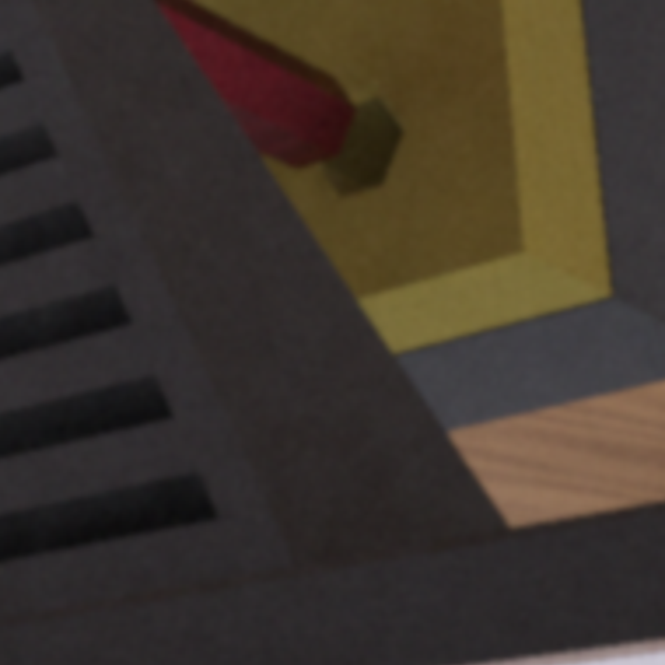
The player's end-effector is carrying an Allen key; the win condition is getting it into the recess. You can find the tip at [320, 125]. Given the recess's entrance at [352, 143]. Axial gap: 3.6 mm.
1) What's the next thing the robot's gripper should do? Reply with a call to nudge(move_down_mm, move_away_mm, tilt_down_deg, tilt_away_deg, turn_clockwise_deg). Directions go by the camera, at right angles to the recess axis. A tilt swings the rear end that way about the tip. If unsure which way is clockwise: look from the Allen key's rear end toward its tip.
nudge(0.1, 0.1, 0, 0, 0)
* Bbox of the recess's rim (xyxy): [311, 94, 395, 192]
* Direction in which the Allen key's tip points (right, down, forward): [0.75, 0.37, 0.56]
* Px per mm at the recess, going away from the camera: 11.2
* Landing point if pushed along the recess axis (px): [354, 143]
